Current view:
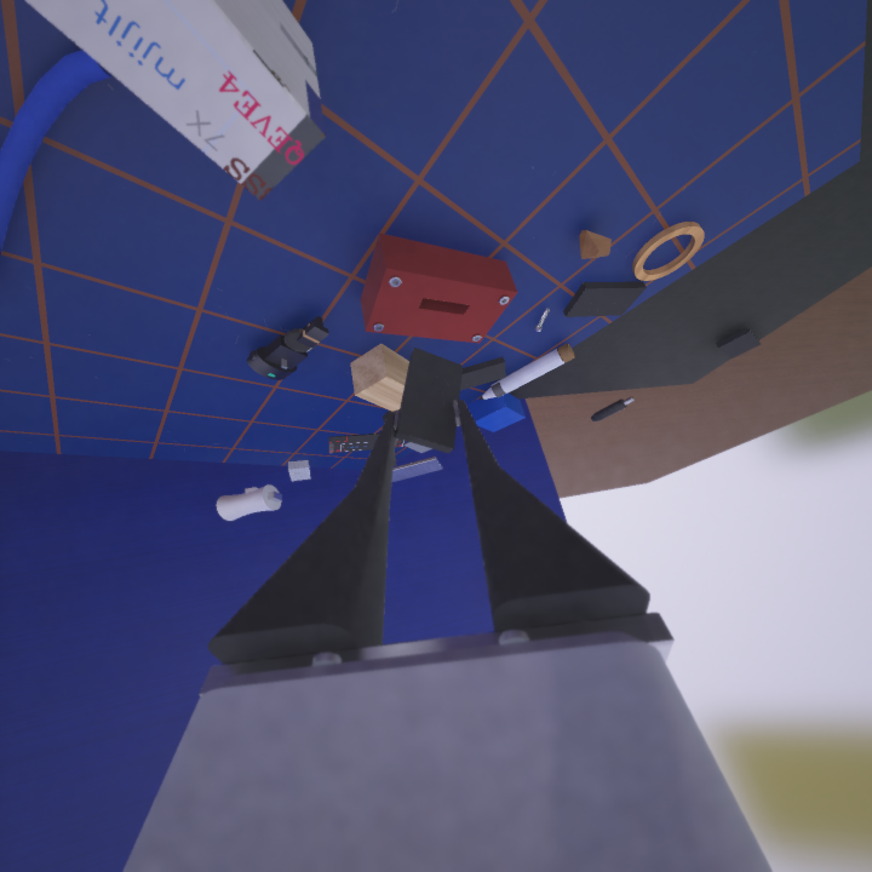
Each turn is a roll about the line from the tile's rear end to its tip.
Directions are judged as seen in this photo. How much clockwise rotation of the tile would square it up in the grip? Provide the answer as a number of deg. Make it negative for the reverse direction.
-31
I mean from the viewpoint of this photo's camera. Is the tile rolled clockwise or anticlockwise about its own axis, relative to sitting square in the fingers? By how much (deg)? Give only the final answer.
Clockwise, 31°
